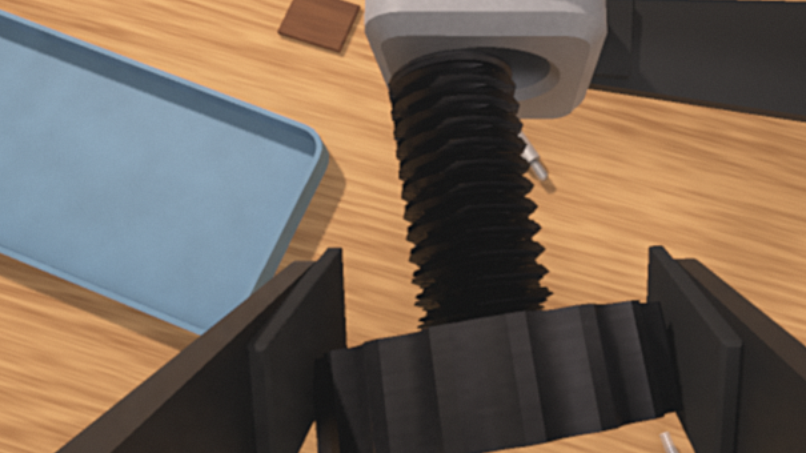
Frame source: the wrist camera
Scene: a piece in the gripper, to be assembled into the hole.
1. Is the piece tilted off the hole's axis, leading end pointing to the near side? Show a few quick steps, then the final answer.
If it were straight, the piece would be seen about 68° from end-on
It's seen about 64° from end-on
Its back end leans 68 - 64 = 4° to the near side, so its leading end points to the far side
Answer: no

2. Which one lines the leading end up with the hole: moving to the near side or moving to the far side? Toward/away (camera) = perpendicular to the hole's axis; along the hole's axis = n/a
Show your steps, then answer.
Leading end at (450, 78), hole at (487, 78)
Gap along the axis ≈ 1.8 mm
Pushed straight in, it lands at (450, 67)
Its miss has a component of 10.3 px to the near side
Scale that way ≈ 2.48 px/mm
Offset = 10.3 / 2.48 = 4.2 mm
Answer: far side

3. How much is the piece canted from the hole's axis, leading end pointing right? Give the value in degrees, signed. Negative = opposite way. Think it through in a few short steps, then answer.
Leading end at (450, 78)
50 mm back along its center line: (501, 413)
If it were straight, that would be at (445, 417)
The difference has a component of 55.3 px right
At about 7.35 px/mm, that's 55.3 / 7.35 = 7.5 mm
Its back end leans asin(7.5 / 50) = 9° that way, so its leading end points left
Answer: -9

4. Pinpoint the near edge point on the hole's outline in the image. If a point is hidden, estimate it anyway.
(489, 51)

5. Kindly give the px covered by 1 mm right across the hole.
6.2
